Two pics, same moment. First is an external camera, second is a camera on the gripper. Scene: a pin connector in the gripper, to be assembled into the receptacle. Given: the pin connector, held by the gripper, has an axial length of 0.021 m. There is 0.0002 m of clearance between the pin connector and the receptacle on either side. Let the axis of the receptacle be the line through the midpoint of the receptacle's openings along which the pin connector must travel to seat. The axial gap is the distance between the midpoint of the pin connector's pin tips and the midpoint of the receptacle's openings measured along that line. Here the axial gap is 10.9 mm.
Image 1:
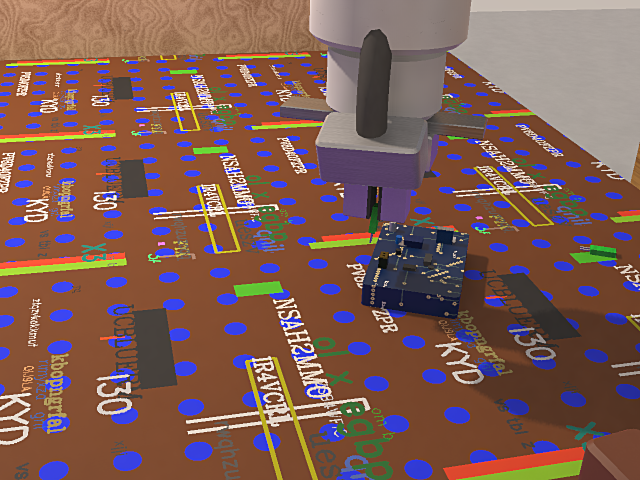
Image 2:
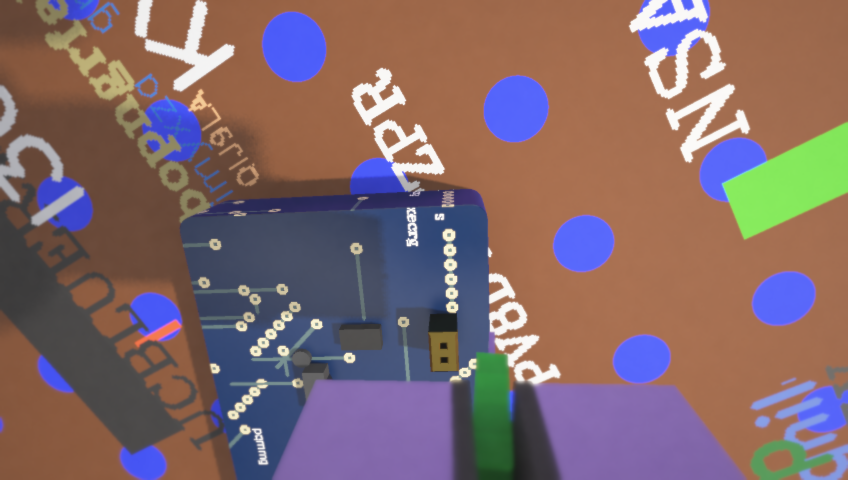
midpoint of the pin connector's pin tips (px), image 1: [370, 241]
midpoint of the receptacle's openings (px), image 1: [384, 254]
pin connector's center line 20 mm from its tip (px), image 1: [377, 206]
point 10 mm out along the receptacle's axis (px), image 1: [385, 238]
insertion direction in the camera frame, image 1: [-0.04, 0.88, 0.47]
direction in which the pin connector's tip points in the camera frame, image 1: [-0.15, 0.91, 0.38]
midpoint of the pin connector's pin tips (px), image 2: [491, 342]
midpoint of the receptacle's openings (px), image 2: [443, 353]
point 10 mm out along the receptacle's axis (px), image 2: [442, 393]
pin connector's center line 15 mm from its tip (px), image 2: [490, 435]
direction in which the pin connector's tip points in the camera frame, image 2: [0.14, -0.40, 0.90]
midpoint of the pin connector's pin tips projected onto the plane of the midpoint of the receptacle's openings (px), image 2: [485, 305]
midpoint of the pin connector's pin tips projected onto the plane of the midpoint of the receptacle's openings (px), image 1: [369, 259]
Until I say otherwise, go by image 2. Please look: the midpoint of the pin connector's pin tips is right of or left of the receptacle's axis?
right
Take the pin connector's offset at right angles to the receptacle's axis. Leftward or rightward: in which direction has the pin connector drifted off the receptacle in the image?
Rightward
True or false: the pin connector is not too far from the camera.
True
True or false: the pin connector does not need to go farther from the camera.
False
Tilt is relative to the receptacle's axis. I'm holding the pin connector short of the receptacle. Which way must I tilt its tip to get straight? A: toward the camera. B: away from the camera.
B
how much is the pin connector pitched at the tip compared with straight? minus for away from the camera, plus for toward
+6.3°
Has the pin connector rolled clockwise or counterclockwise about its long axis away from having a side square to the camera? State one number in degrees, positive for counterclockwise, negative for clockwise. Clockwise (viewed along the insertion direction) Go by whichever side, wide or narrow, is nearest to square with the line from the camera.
-1.7
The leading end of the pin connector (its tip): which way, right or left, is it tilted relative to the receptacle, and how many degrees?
Right, 5.1°
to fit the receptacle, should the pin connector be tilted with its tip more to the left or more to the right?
left
